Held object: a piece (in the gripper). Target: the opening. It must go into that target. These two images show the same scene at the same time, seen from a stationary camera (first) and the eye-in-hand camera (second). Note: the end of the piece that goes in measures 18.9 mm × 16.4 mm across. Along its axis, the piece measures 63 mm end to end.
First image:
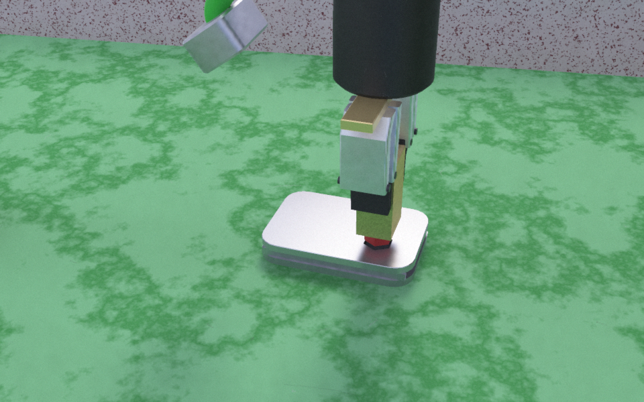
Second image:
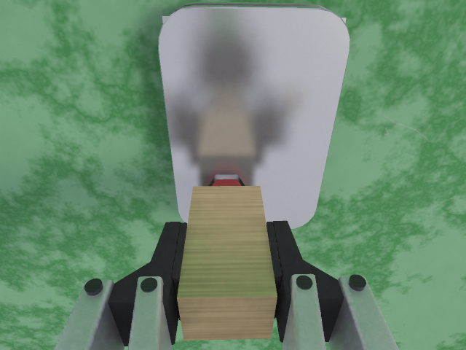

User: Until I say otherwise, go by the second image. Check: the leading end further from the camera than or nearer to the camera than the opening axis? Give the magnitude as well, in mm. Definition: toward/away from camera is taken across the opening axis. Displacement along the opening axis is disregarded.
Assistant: 0.0 mm
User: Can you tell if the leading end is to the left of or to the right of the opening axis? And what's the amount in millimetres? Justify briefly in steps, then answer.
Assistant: Leading end at (226, 192), opening at (226, 189)
Gap along the axis ≈ 2.5 mm
Pushed straight in, it lands at (226, 189)
Its miss has a component of 0.0 px to the right
Scale that way ≈ 2.11 px/mm
Offset = 0.0 / 2.11 = 0.0 mm
=> 0.0 mm
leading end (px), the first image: (378, 238)
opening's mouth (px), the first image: (378, 241)
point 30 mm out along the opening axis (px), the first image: (379, 202)
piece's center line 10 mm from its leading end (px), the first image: (378, 225)
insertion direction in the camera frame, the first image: [0.00, 0.84, 0.54]
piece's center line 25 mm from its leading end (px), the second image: (227, 230)
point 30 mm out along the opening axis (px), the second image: (227, 235)
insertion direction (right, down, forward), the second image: [-0.03, -0.58, 0.82]
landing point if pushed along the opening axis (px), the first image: (378, 241)
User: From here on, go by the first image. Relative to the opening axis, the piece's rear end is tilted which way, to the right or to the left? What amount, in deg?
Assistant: 0 deg
